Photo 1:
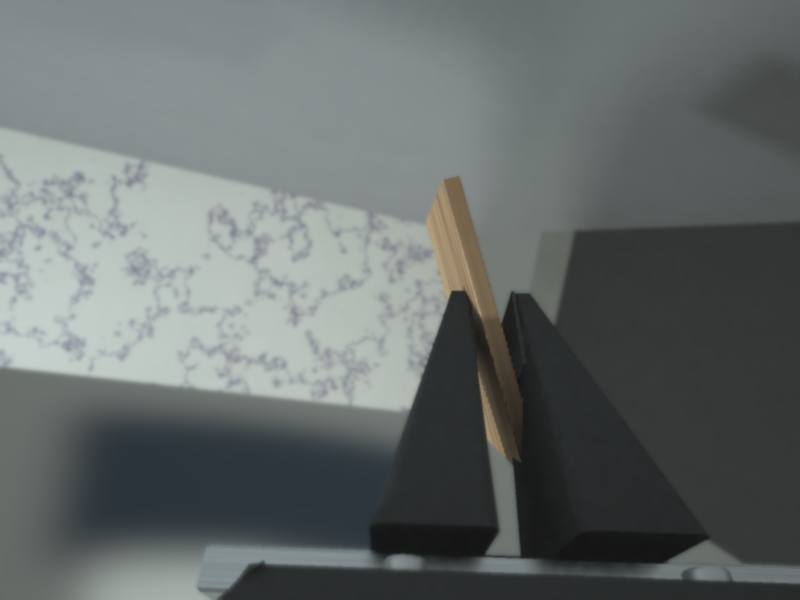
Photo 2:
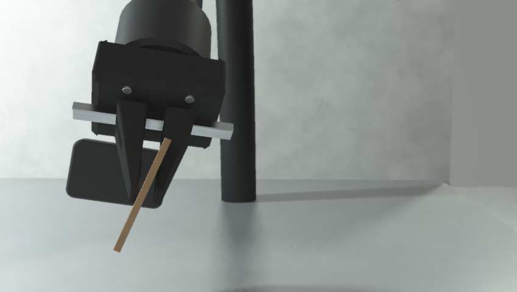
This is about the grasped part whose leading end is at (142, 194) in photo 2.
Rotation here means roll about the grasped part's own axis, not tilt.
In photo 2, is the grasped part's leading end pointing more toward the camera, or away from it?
toward
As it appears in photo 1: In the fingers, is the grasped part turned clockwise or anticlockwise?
anticlockwise
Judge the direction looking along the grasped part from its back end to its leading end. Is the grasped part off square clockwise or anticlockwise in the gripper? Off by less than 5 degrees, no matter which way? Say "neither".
anticlockwise
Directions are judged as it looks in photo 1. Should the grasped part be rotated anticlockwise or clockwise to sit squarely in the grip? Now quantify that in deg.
clockwise, 17 degrees
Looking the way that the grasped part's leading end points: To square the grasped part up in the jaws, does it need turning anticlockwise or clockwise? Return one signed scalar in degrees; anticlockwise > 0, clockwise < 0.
-17
